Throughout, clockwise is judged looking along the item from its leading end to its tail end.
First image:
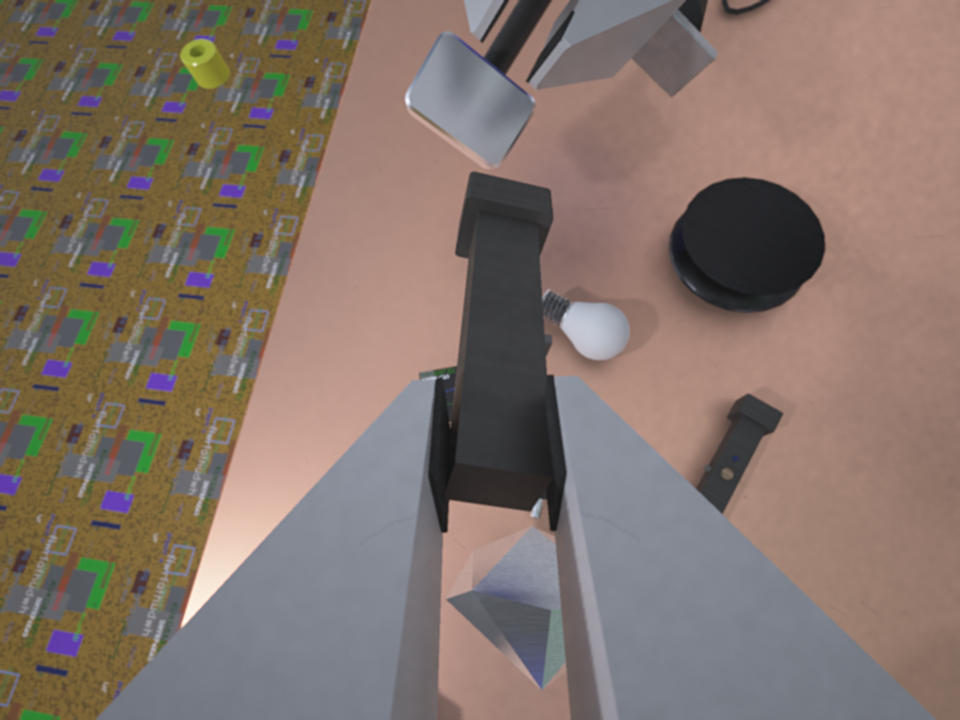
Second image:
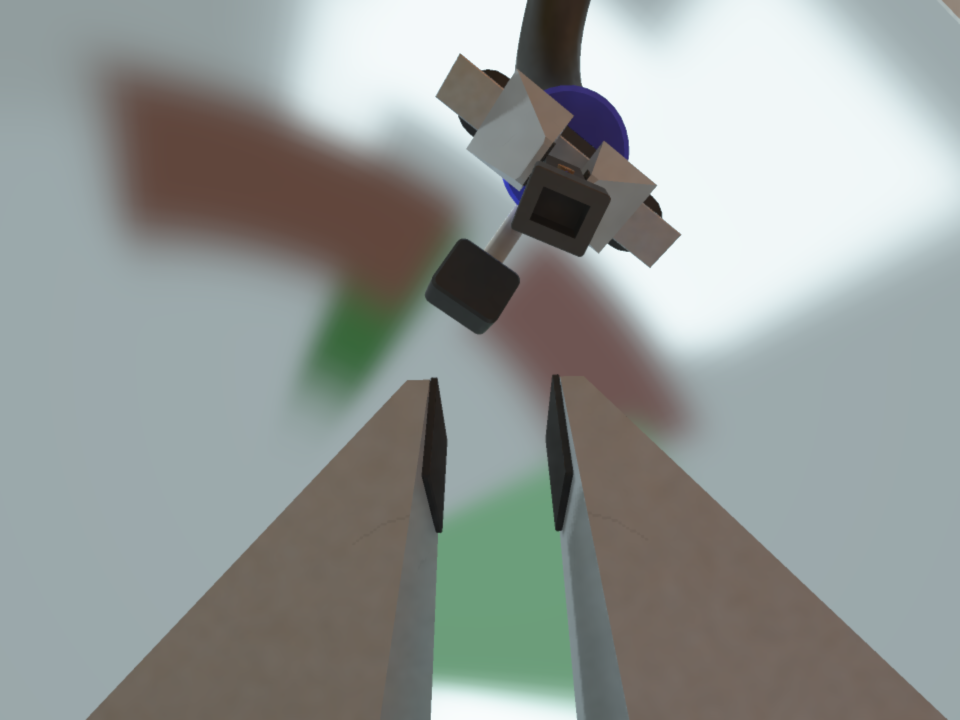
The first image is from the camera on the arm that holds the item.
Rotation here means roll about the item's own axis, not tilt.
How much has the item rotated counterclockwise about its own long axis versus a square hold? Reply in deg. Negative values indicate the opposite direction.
+14
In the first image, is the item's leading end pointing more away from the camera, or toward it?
Away
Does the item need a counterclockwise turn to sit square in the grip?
No
